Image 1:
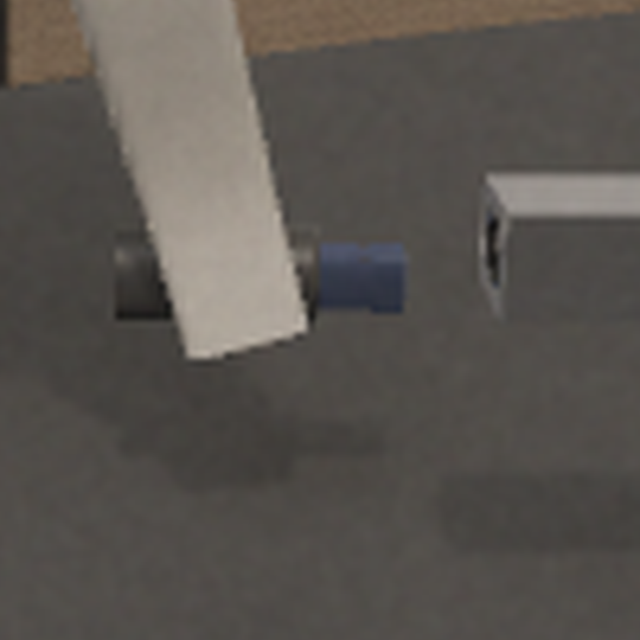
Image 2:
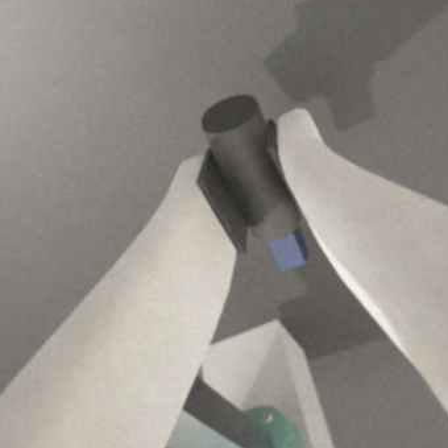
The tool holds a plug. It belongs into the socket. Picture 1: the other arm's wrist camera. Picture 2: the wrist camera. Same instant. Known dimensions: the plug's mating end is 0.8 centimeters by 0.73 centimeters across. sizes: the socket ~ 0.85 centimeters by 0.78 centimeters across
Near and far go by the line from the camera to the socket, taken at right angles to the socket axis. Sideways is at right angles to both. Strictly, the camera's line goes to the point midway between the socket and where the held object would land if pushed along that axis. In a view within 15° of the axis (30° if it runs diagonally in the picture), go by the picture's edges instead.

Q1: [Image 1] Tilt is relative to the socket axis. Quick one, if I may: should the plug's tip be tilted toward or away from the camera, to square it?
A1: Away

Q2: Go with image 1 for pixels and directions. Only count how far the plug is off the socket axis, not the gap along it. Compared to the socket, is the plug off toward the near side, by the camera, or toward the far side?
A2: Toward the far side, 45 mm.

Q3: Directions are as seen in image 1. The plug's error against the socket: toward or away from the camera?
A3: Away

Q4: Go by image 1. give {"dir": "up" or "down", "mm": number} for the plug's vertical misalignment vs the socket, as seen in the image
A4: {"dir": "down", "mm": 4}

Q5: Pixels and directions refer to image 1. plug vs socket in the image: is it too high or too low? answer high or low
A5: low

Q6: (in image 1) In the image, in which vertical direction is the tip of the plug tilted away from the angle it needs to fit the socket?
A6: Down

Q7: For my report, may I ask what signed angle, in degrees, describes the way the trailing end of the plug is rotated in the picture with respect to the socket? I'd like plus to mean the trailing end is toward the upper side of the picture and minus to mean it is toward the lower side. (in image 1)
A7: +2°
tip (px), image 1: (404, 276)
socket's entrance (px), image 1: (493, 247)
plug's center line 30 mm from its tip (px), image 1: (188, 273)
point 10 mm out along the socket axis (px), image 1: (410, 247)
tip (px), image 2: (291, 256)
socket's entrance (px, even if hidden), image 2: (150, 390)
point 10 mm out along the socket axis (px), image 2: (124, 370)
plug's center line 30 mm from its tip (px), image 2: (247, 155)
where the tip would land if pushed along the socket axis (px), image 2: (297, 265)
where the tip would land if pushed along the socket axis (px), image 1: (430, 276)

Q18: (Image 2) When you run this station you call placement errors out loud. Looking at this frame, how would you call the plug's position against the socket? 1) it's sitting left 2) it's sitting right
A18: 2
